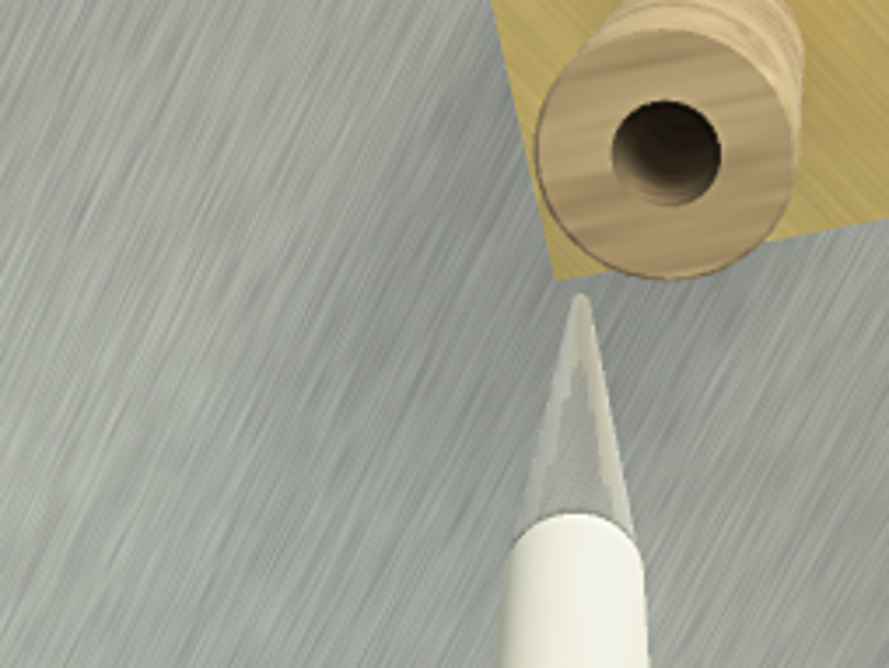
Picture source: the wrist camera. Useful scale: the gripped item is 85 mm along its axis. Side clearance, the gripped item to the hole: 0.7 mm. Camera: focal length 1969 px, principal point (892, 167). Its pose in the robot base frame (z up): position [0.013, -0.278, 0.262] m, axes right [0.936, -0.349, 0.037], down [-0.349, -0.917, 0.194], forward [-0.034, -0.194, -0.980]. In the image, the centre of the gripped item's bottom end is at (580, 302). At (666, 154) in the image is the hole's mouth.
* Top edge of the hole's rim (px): (665, 100)
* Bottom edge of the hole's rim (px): (667, 208)
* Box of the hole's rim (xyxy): [611, 100, 721, 208]
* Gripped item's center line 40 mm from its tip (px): (574, 541)
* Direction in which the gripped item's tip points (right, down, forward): [-0.15, -0.21, 0.97]
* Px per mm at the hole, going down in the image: 14.8
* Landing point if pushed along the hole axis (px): (585, 291)
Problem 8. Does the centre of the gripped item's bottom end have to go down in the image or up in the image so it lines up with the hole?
Up
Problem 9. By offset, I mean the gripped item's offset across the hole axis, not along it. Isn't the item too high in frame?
No
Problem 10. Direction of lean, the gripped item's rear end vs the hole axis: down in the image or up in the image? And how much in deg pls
Down, 1.0°
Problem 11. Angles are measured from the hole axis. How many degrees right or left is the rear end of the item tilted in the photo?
6.3° right.
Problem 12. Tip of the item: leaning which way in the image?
Left
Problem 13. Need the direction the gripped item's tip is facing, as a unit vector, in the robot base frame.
[-0.10, 0.05, -0.99]
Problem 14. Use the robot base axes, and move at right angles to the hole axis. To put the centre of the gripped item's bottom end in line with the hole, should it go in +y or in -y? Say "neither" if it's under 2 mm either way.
+y
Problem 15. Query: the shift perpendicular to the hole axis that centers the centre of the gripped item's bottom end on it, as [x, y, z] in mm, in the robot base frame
[8.5, 6.8, 0.0]
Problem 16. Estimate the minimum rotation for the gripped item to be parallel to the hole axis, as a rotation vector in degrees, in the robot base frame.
[-3, -6, 0]
